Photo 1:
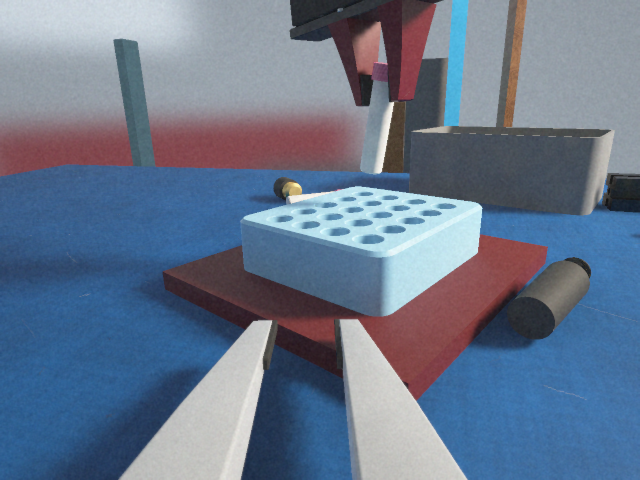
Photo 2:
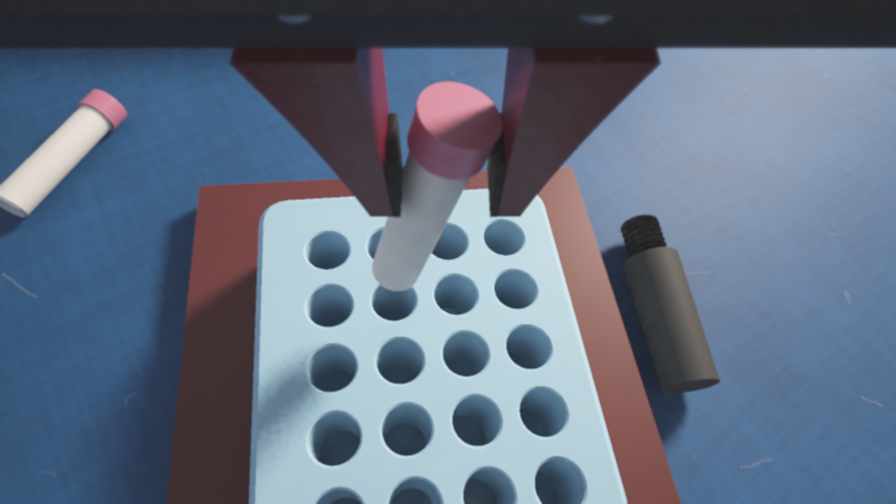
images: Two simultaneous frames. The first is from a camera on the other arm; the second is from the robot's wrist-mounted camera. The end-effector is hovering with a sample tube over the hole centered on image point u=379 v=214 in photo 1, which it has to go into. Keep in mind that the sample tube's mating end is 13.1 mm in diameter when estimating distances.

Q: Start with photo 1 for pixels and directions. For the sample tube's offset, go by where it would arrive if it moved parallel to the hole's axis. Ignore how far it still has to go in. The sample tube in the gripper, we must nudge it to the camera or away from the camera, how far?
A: To the camera, 26.6 mm.

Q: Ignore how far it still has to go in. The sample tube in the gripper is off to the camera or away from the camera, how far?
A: Away from the camera, 26.6 mm.

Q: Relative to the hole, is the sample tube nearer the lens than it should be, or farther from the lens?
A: Farther

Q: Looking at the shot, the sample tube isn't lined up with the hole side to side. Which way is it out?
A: Left

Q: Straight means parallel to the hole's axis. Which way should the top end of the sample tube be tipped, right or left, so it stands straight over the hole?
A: It should be tipped left.

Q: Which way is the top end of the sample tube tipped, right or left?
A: It's tipped right.

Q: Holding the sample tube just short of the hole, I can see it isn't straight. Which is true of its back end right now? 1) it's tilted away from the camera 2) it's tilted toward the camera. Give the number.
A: 2
